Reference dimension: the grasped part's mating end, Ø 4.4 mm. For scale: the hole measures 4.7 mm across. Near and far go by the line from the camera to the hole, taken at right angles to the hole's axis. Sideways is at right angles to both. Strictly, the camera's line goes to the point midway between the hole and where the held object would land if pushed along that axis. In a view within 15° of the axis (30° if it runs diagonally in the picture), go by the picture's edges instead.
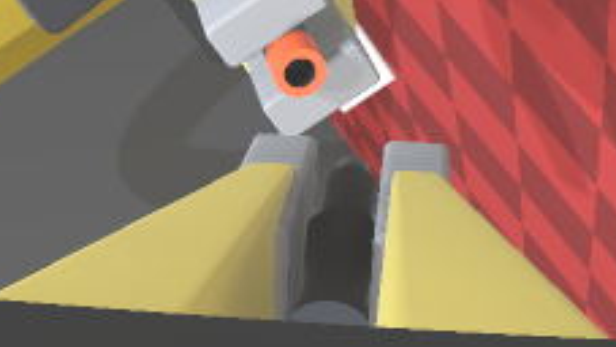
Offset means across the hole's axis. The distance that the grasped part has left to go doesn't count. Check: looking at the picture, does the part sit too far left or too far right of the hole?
Too far right
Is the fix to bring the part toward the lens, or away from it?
Toward the lens, 3 mm.
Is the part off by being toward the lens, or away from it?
Away from the lens, 3 mm.
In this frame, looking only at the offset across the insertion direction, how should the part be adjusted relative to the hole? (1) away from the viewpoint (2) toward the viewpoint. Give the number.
2
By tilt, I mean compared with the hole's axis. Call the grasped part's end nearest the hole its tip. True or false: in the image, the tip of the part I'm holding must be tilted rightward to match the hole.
False
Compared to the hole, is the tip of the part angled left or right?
Right.
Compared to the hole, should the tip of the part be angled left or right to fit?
Left.
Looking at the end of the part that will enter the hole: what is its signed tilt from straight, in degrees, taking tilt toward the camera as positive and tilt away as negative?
-13°
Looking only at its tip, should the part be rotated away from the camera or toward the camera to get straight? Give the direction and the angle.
Toward the camera, 13°
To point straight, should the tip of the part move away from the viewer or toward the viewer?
toward
